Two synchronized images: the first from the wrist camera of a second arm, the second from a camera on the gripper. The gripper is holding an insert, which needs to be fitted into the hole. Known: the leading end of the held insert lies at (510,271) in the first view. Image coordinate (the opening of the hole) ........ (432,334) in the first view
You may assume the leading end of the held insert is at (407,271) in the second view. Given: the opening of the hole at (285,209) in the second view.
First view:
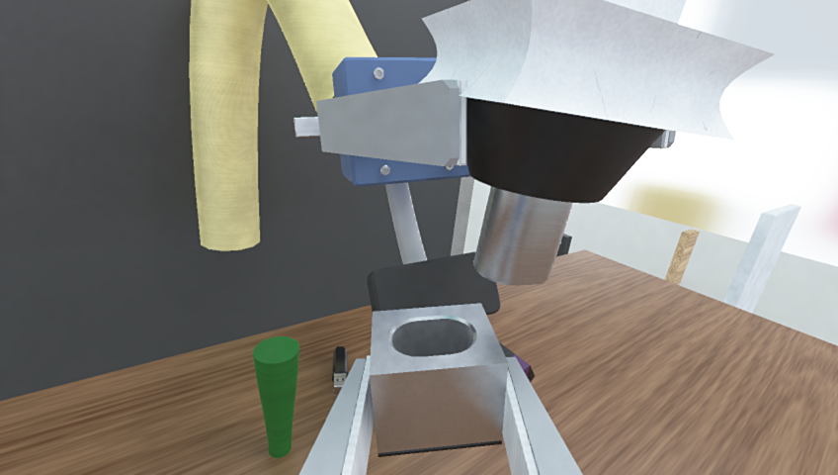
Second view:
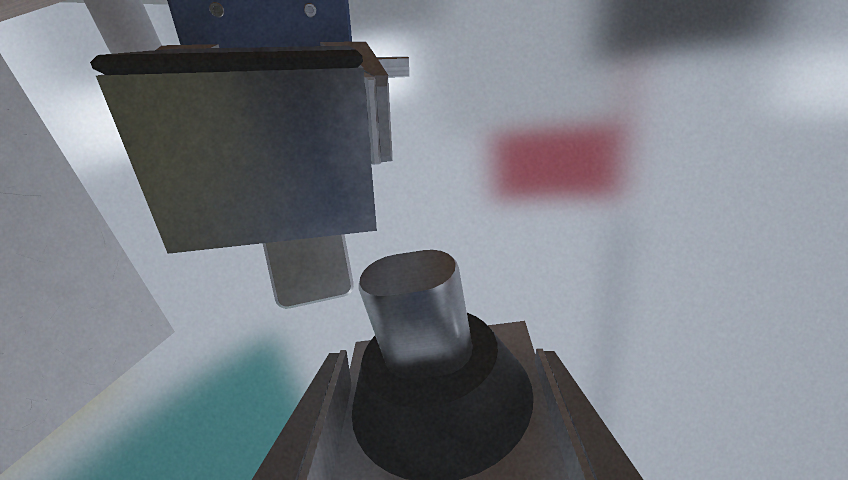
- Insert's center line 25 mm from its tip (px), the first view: (535,181)
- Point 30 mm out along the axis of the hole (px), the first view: (430,228)
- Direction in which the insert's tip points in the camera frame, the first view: [-0.15, 0.92, 0.37]
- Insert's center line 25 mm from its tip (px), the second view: (428,353)
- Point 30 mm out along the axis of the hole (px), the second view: (310,327)
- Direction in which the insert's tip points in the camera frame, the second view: [-0.19, -0.84, -0.52]
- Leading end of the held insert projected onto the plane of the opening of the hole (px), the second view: (404,211)
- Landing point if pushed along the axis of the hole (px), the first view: (507,314)

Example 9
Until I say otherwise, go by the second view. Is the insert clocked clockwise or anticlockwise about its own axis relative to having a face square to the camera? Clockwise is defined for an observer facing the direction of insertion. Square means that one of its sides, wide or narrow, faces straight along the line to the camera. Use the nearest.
Anticlockwise

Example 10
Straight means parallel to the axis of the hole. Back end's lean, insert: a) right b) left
a

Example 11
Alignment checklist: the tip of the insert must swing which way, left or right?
right

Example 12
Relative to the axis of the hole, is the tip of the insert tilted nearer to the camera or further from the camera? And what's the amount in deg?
0°

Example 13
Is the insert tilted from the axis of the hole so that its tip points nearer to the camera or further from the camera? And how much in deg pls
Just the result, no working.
0°

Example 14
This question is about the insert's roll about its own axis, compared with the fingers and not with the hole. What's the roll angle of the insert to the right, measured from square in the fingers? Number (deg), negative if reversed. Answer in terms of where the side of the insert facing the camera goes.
0

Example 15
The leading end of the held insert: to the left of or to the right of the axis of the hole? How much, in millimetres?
22.1 mm right

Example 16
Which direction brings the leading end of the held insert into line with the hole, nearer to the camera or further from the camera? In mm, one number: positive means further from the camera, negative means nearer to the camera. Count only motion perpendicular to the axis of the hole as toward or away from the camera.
6.6

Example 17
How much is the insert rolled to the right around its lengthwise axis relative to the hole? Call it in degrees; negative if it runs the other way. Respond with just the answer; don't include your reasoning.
-14

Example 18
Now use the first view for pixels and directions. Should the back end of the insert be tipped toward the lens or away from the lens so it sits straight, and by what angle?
Toward the lens, 2°

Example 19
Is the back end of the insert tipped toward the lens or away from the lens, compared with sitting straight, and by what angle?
Away from the lens, 2°

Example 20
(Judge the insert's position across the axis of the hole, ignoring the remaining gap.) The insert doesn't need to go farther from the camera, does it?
No, it doesn't.

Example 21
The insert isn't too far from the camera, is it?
Yes, it is.
